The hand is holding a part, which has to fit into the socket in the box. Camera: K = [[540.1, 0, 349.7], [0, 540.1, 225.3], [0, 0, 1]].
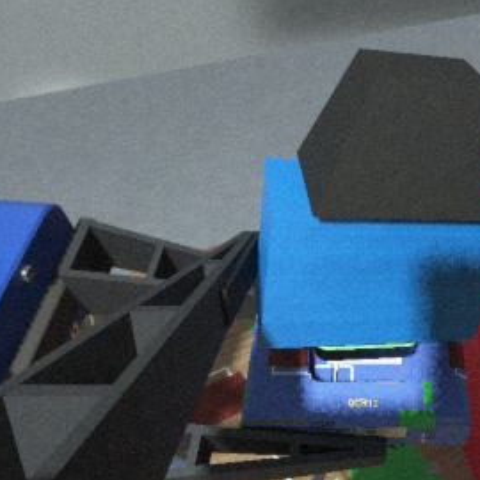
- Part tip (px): (359, 335)
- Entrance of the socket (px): (359, 348)
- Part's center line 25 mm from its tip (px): (375, 267)
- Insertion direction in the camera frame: [0.04, 0.63, 0.78]
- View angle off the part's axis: 45°
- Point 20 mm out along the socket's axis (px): (357, 314)
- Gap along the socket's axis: 8 mm
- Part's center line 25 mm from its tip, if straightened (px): (356, 287)
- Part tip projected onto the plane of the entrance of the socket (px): (359, 347)

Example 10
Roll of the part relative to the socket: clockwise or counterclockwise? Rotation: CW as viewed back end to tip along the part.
Counterclockwise

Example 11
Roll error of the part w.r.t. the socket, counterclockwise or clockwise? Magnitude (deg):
12° counterclockwise

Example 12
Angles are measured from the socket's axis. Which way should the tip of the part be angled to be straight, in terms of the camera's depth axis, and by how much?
Away from the camera, 16°

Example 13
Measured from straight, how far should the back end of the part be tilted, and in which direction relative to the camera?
16°, toward the camera

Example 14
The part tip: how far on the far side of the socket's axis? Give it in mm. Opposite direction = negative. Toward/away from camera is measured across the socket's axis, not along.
0
